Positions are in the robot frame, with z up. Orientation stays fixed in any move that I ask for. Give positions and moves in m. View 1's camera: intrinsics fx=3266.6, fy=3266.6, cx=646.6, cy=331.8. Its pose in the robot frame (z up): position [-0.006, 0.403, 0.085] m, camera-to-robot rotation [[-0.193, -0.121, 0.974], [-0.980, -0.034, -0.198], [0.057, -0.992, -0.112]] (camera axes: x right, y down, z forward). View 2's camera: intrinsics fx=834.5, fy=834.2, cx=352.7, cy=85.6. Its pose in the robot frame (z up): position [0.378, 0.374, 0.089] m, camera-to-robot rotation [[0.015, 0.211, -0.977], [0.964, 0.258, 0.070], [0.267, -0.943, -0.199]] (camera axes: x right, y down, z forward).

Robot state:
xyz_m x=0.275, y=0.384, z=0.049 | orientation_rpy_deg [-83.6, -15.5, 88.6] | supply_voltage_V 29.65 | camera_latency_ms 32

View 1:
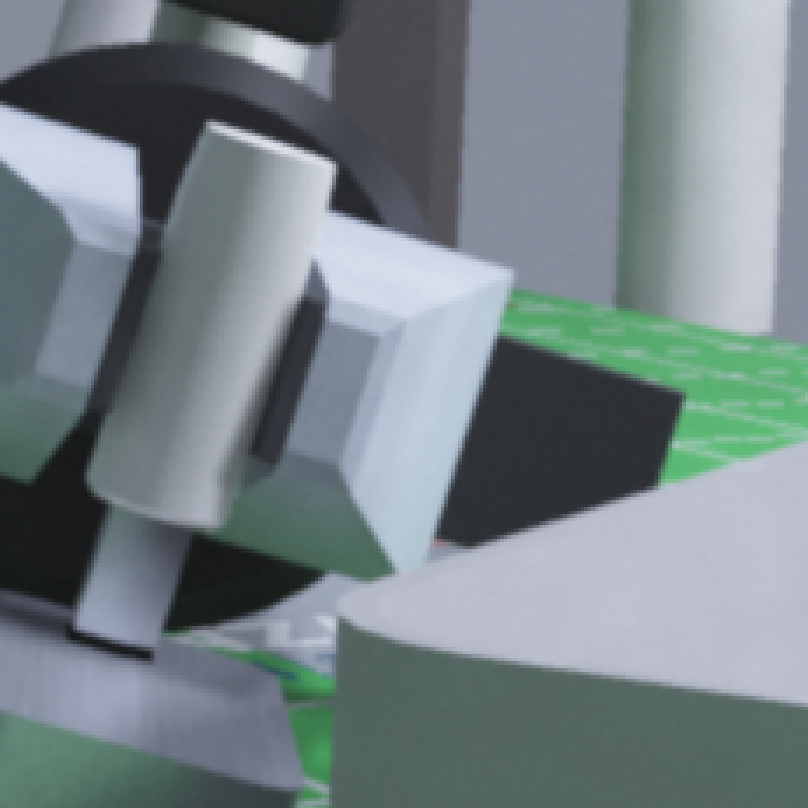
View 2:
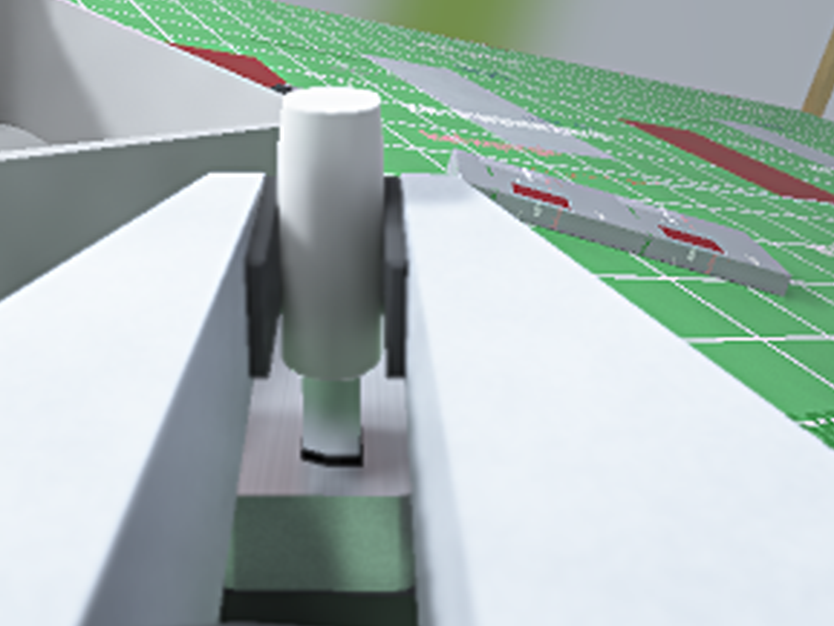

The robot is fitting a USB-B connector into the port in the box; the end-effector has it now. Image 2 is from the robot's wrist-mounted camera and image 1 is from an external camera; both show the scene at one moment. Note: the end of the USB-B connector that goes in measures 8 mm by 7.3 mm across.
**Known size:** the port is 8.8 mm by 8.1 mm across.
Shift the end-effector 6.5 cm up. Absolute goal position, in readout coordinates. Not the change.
x=0.275, y=0.384, z=0.114
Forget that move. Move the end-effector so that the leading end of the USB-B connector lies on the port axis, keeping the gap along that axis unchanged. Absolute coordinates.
x=0.275, y=0.384, z=0.049
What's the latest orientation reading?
[-83.6, -15.5, 88.6]
